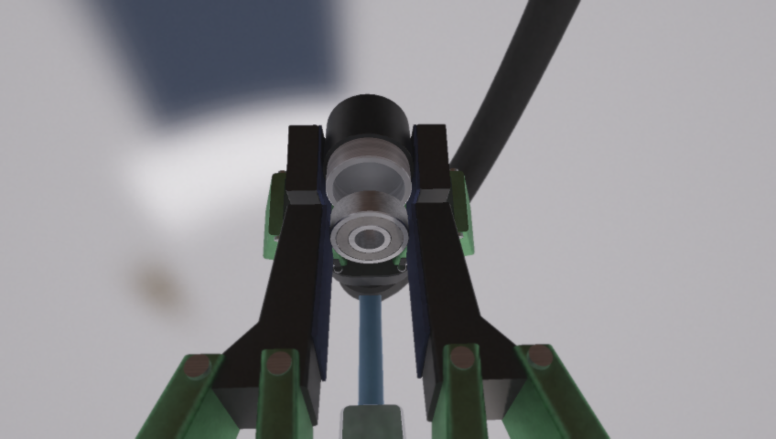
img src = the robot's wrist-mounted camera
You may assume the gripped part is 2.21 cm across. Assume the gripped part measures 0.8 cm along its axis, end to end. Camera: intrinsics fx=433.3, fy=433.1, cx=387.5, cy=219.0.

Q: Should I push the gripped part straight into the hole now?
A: Yes. It's lined up and straight, so slide it straight in.
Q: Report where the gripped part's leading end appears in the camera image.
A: (369, 218)
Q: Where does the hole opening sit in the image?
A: (368, 190)
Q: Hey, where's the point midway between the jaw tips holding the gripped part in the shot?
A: (369, 231)
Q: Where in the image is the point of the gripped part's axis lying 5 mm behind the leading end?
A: (369, 231)
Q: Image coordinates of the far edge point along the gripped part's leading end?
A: (369, 243)
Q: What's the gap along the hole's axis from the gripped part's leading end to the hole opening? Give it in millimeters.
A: 11.9 mm
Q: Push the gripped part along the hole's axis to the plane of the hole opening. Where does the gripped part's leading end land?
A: (368, 190)
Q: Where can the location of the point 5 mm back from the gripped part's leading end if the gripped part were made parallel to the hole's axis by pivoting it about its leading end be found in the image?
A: (369, 231)
